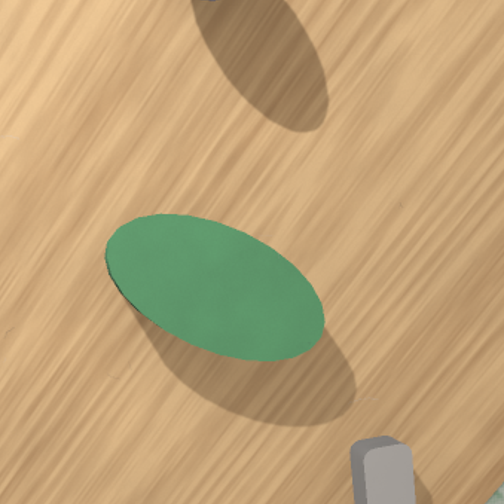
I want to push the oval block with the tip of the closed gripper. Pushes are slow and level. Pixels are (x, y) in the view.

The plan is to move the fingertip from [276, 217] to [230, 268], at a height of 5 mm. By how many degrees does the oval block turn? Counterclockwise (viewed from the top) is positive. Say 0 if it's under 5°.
0
